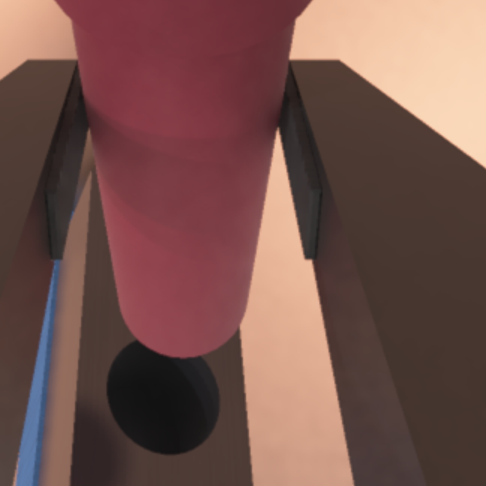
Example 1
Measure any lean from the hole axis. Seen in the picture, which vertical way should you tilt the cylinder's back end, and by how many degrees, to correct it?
Up, 10°
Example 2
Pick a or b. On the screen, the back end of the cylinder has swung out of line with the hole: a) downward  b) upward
a
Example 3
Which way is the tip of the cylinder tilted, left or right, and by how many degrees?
Right, 18 degrees
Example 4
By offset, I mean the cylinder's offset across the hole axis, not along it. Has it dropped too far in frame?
No
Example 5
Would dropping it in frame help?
Yes
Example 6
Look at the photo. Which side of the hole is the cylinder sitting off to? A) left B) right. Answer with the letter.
A
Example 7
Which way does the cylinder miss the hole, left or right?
left
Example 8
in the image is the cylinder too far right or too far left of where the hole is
too far left
